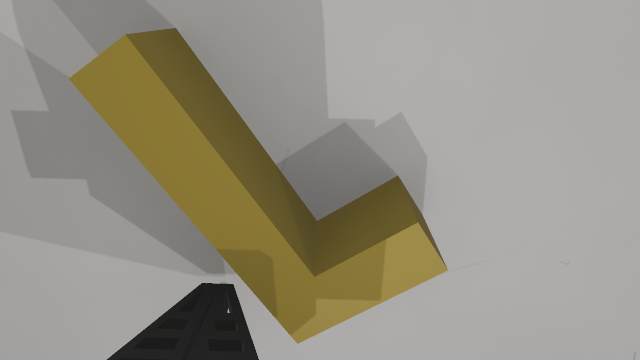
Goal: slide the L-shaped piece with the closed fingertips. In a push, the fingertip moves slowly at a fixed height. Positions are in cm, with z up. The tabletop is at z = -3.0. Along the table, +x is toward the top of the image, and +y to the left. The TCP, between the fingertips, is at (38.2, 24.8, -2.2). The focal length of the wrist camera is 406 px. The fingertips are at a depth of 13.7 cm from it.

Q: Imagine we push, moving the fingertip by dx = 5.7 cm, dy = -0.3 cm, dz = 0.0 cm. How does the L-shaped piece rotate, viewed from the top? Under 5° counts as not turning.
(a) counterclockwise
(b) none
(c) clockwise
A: c
